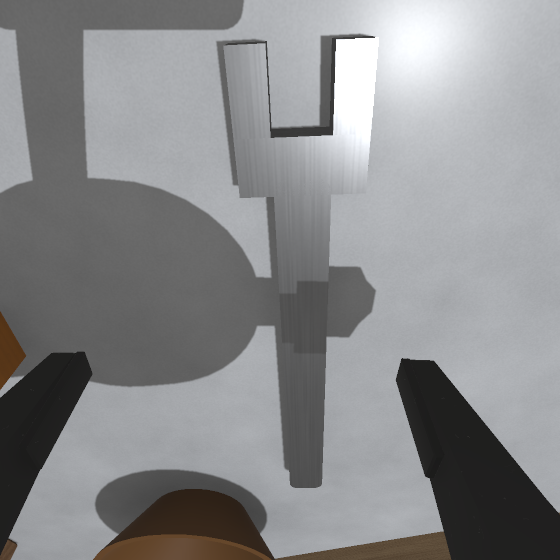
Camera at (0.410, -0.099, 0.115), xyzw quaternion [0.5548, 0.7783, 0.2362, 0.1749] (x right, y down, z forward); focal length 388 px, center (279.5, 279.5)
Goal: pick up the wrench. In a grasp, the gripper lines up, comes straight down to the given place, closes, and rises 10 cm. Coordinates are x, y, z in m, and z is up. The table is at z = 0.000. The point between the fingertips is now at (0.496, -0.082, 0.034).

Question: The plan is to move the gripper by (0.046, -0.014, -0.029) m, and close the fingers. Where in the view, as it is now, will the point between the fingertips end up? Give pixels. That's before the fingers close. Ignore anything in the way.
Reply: (187, 378)

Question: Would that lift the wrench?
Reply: No
